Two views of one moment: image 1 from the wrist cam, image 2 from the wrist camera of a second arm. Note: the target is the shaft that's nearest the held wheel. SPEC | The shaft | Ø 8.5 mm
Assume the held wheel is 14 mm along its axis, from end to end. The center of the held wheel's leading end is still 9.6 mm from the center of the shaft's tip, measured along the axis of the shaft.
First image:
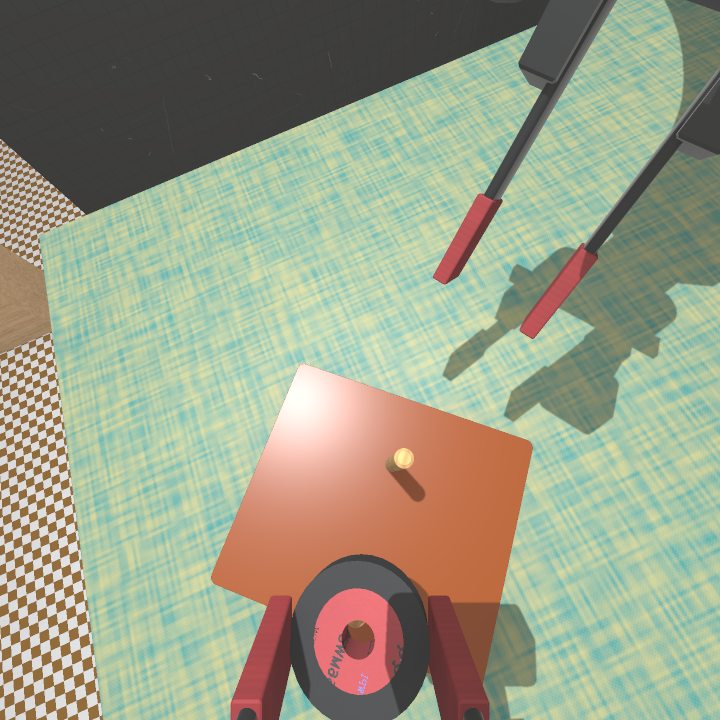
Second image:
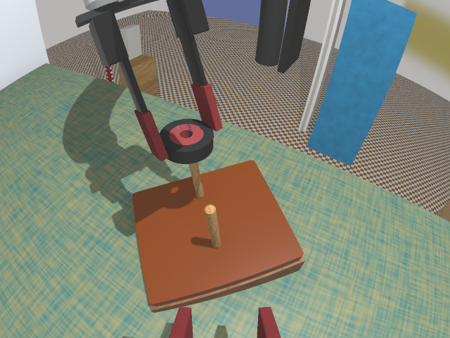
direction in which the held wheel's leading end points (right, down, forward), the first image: [0.12, 0.30, 0.95]
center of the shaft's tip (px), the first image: [355, 616]
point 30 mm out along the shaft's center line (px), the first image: [354, 649]
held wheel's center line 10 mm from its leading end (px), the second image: [186, 137]
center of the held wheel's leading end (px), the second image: [187, 146]
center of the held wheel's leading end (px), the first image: [362, 624]
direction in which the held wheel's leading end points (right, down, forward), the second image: [-0.05, 0.71, 0.71]
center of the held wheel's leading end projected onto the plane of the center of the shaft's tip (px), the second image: [188, 154]
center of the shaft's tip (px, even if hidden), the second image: [191, 152]
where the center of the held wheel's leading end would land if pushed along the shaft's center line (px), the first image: [362, 615]
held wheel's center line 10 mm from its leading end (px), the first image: [359, 635]
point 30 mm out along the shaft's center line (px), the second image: [185, 126]
